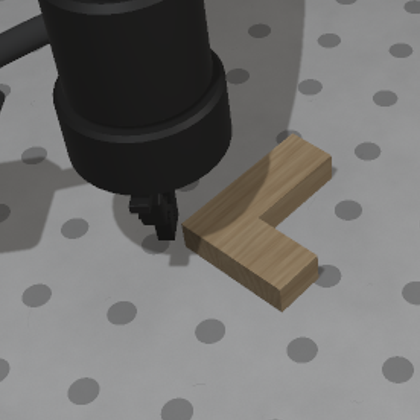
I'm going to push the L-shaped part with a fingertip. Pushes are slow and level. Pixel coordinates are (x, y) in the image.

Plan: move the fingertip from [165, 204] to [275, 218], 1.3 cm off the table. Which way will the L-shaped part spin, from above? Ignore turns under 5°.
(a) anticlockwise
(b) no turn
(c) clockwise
a
